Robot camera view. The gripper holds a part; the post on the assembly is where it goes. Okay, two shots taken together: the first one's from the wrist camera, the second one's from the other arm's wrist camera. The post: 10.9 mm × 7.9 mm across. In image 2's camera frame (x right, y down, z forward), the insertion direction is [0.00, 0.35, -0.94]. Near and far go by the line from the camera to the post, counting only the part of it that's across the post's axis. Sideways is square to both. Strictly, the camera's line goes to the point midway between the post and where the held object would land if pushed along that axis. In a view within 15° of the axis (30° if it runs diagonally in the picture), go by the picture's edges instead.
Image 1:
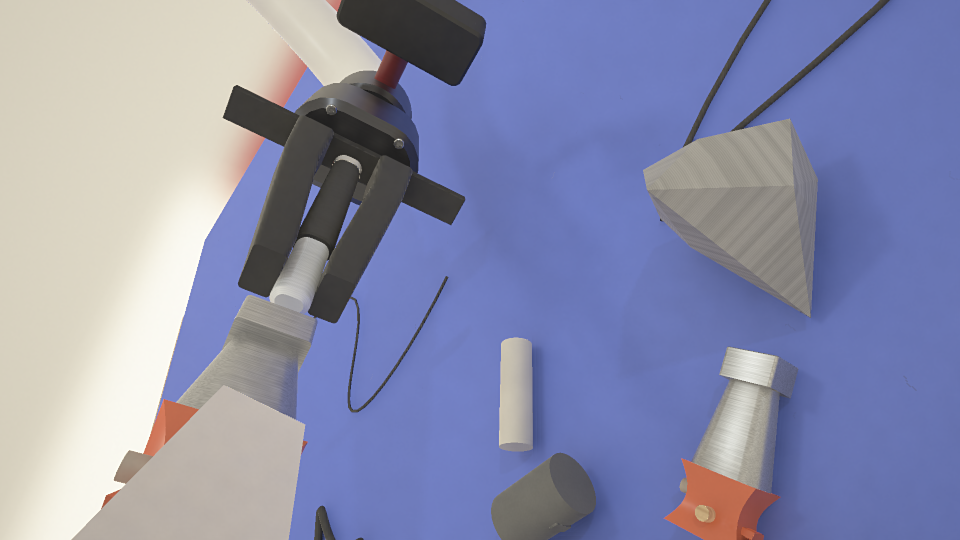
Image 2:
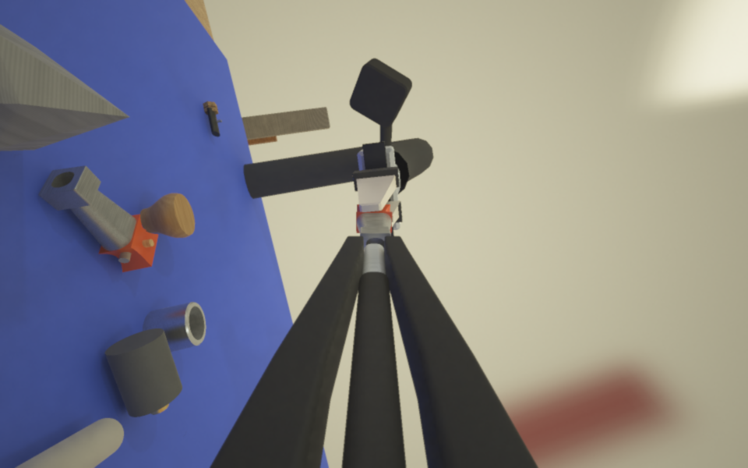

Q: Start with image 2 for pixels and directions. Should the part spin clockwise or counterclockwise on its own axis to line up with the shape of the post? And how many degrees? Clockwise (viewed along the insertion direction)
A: clockwise, 0.2 degrees
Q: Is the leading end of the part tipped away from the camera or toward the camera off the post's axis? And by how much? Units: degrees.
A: away, 0.4 degrees
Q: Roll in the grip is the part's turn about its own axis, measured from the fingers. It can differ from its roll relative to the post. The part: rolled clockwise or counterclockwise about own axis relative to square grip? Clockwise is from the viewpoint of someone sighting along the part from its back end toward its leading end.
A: counterclockwise
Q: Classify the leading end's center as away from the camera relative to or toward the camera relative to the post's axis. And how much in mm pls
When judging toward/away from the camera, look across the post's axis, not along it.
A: away, 2 mm
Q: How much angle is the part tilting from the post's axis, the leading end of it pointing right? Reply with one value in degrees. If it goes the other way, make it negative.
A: 1.1
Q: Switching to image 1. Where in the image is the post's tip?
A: (288, 303)
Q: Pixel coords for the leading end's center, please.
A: (273, 329)
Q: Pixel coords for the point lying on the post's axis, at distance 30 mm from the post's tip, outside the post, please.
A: (258, 374)
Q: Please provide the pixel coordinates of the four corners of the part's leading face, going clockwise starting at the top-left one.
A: (247, 292), (319, 319), (297, 363), (228, 339)
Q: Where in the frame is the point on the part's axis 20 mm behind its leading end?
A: (253, 380)
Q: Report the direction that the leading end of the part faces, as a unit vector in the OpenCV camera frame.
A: [-0.11, -0.45, 0.89]
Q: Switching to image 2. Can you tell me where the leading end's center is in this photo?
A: (375, 244)
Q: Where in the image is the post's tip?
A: (373, 249)
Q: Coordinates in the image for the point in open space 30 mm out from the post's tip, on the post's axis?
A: (373, 230)
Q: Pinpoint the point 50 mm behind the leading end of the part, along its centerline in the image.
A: (373, 218)
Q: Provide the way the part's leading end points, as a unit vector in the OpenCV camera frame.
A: [0.02, 0.35, -0.93]
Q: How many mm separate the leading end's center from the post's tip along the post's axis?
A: 11 mm
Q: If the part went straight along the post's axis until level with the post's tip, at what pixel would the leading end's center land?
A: (375, 252)
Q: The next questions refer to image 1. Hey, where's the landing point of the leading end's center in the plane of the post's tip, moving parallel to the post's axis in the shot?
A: (283, 307)
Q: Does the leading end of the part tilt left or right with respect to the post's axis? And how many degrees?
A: left, 1.1 degrees
